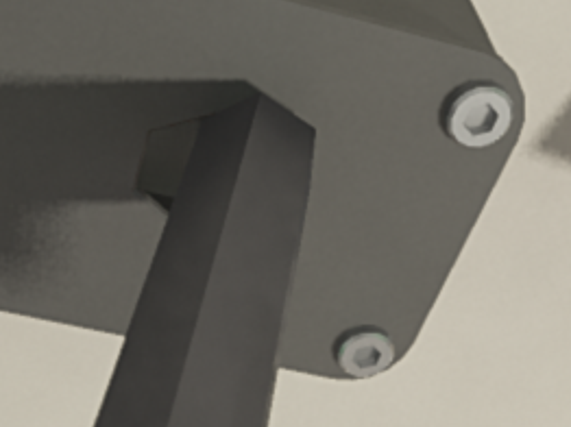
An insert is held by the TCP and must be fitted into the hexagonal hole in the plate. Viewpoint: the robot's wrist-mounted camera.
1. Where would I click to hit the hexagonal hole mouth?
x=196, y=175

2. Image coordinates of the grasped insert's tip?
x=256, y=155

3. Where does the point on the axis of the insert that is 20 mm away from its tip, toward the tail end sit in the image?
x=230, y=255

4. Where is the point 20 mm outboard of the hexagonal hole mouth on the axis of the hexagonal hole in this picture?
x=202, y=284

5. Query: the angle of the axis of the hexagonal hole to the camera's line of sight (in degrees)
28.9 deg

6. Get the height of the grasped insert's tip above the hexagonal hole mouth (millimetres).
3.3 mm

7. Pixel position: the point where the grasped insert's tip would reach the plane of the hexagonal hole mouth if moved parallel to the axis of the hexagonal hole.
x=254, y=139

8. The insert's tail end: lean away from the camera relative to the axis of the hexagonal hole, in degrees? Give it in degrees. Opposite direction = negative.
-4.4

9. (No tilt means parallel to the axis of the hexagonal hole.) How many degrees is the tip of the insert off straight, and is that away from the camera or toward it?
4.4°, away from the camera

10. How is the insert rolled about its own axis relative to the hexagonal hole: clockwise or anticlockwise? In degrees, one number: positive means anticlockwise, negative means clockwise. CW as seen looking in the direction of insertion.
14.1

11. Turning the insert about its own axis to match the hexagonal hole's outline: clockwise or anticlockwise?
Clockwise

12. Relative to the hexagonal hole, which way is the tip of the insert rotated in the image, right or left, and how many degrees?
Right, 9.9 degrees

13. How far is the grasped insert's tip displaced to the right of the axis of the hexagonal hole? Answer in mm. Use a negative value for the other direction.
6.3

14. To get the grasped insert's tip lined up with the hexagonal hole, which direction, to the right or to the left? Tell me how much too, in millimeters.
Left, 6.3 mm

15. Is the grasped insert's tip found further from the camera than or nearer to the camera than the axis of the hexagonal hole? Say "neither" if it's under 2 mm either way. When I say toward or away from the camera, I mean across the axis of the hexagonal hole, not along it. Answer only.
Nearer
